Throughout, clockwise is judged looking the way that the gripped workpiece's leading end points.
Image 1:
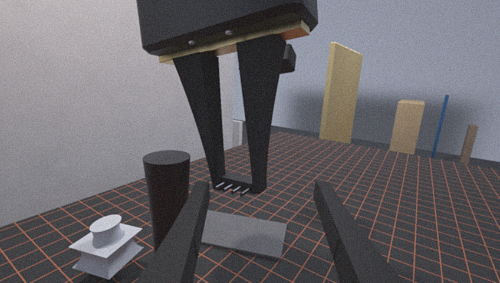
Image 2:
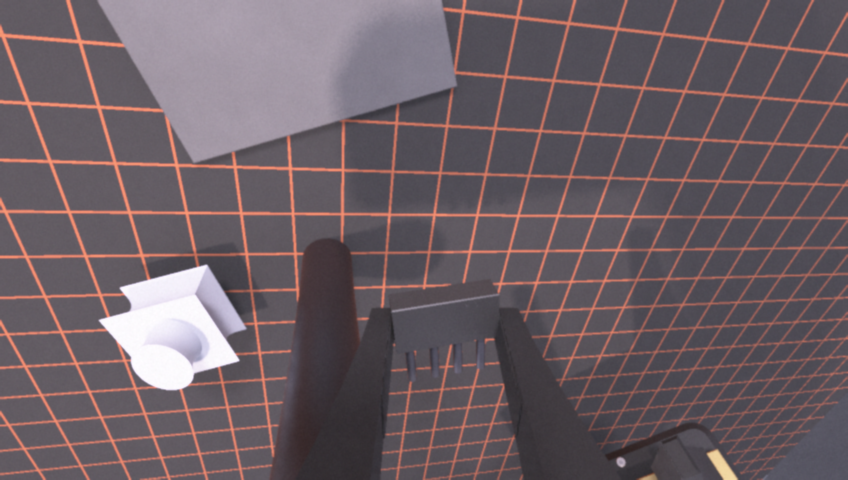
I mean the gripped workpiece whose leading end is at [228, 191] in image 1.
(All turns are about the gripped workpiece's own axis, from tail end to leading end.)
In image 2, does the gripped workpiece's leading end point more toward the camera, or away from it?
Away

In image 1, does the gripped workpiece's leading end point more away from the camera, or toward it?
Toward

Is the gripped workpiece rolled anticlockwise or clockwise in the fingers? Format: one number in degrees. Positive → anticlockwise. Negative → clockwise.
+10

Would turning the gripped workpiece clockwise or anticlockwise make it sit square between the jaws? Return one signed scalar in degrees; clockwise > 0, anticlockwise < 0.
+10
